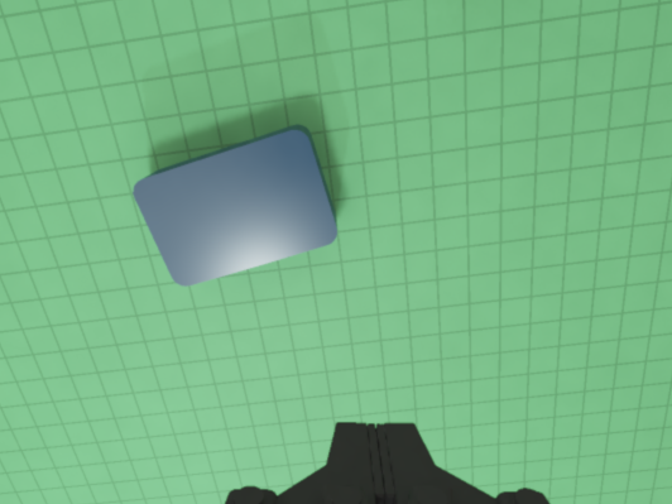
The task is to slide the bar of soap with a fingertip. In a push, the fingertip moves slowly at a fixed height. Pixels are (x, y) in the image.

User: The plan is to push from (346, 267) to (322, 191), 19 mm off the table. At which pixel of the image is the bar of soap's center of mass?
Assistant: (240, 206)

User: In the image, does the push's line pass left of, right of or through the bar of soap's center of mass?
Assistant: Right of it

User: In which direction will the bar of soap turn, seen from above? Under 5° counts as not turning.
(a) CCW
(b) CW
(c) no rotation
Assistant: a
